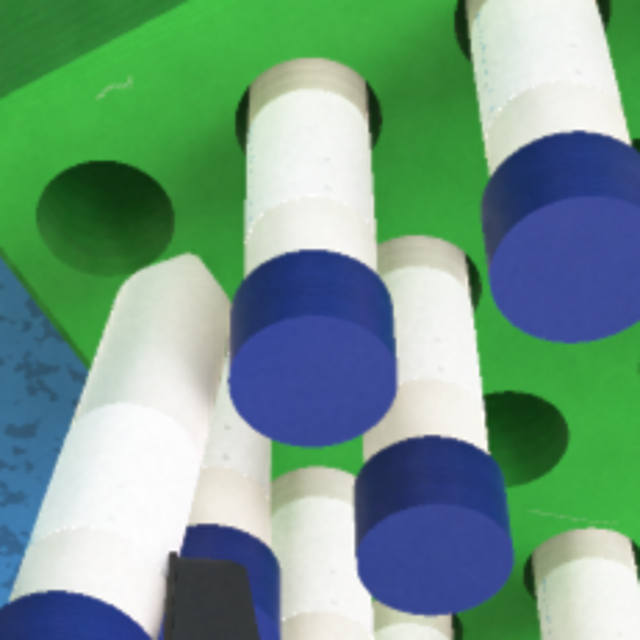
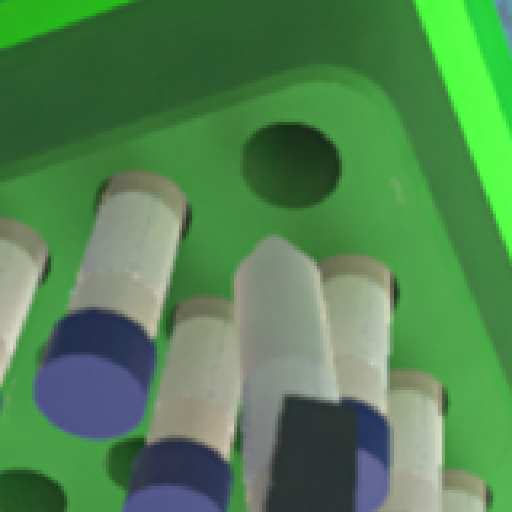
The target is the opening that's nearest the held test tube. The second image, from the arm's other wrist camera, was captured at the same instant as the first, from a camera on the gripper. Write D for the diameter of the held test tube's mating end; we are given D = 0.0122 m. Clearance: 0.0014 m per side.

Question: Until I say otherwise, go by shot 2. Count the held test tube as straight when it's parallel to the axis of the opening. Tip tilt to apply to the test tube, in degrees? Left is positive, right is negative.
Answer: -8°

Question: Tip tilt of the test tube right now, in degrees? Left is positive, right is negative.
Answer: +8°

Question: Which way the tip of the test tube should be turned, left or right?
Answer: It should be turned to the right.

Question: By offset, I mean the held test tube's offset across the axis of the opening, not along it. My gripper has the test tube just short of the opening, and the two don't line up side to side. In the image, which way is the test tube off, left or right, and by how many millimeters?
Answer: Left, 0.9 mm

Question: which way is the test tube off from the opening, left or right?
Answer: left

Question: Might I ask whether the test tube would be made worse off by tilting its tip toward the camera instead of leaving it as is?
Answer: No

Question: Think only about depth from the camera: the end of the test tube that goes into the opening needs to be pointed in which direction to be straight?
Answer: Toward the camera

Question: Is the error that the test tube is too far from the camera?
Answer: Yes
